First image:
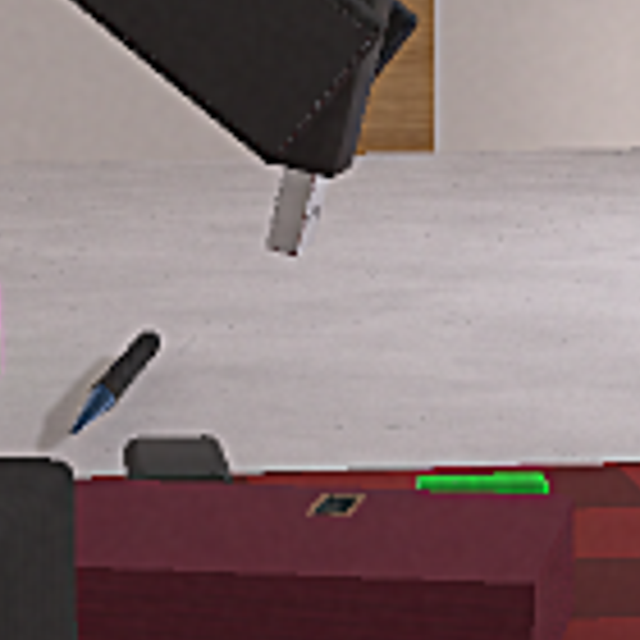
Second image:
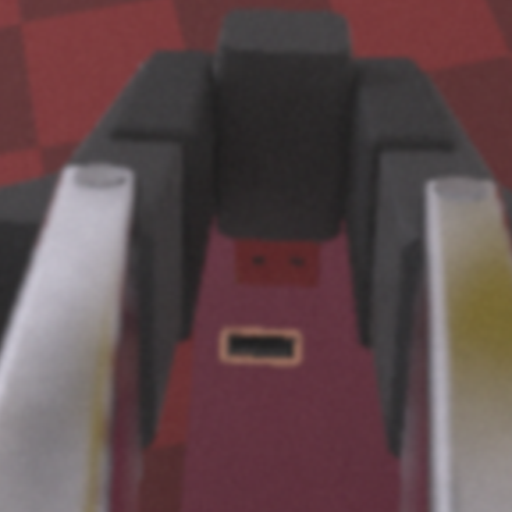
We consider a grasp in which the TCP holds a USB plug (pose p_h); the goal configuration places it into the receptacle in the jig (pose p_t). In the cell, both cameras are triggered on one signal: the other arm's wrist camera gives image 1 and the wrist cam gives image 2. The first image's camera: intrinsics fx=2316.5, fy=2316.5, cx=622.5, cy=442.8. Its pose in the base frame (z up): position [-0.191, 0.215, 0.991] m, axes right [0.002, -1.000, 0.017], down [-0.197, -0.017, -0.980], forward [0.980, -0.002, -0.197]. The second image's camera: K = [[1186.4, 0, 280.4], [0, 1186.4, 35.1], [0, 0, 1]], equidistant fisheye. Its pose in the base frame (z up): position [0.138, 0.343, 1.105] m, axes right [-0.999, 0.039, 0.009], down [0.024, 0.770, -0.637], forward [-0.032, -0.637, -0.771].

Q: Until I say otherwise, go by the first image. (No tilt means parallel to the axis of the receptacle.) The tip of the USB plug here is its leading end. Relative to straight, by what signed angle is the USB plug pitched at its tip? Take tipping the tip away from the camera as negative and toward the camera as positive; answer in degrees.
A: -3°
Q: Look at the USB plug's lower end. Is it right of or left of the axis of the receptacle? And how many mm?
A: left, 6.3 mm
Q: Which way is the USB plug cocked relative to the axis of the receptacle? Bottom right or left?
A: left
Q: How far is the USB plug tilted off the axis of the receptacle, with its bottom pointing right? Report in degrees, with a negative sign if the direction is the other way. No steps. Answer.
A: -14
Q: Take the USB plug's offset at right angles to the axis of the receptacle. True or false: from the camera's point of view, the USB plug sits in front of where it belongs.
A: True
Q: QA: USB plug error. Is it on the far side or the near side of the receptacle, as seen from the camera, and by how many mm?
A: Near side, 1.6 mm
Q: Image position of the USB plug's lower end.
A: [289, 247]
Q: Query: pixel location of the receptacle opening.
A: [336, 504]
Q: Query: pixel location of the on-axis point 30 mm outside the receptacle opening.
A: [334, 299]
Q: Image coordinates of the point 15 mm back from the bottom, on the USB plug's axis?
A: [314, 144]
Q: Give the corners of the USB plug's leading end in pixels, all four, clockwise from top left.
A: [265, 248], [283, 238], [313, 246], [296, 257]
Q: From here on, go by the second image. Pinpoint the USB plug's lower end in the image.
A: [277, 275]
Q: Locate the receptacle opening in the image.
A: [260, 346]
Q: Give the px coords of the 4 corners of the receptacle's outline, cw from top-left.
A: [226, 332], [296, 335], [295, 360], [224, 357]
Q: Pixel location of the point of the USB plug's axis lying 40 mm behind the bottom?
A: [284, 56]
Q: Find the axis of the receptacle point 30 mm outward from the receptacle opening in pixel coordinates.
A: [259, 265]
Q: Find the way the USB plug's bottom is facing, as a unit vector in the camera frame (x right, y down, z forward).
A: [-0.03, 0.81, 0.59]
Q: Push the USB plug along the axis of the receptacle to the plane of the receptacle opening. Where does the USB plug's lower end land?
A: [275, 377]
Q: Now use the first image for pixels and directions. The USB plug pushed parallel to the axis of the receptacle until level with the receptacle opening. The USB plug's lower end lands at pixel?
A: [292, 507]
